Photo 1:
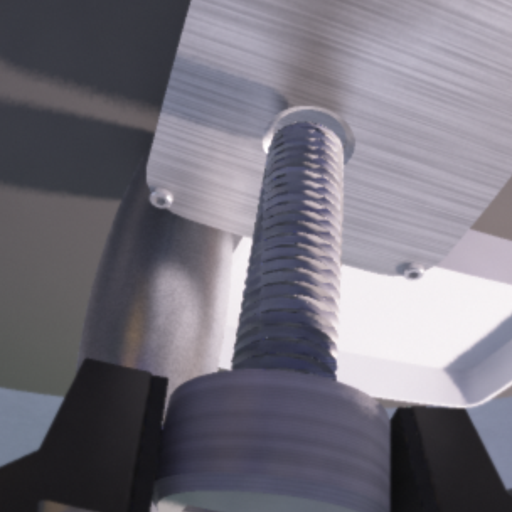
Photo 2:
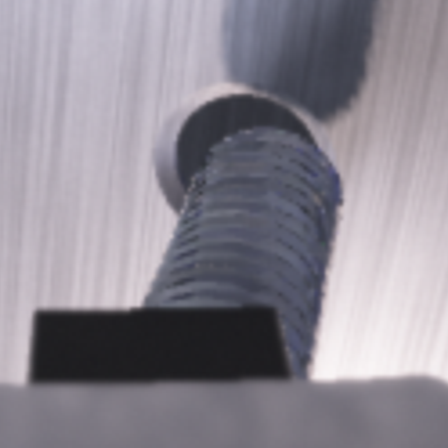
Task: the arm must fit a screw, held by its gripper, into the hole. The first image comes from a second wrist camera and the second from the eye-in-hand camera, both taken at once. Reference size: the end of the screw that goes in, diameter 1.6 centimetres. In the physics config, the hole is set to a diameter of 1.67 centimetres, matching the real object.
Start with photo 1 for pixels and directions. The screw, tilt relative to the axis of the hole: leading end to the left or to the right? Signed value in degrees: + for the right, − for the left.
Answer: 0

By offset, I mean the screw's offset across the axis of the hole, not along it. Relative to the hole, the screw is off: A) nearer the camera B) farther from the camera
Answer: A

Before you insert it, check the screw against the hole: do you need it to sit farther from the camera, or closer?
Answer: Farther

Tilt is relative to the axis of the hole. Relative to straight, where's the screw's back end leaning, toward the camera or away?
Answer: It's leaning toward the camera.
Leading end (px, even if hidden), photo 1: [305, 150]
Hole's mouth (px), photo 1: [308, 143]
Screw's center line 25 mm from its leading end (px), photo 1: [297, 237]
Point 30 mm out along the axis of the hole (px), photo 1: [298, 246]
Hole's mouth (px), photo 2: [244, 168]
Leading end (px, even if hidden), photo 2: [268, 193]
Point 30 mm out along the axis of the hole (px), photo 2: [178, 313]
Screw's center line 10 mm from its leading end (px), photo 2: [255, 240]
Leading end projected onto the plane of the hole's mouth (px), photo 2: [280, 162]
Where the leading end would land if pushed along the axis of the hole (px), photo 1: [308, 128]

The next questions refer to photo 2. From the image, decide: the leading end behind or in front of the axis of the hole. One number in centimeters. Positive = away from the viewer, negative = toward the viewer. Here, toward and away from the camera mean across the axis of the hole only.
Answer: -0.2

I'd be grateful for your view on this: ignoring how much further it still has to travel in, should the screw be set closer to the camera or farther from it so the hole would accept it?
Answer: farther
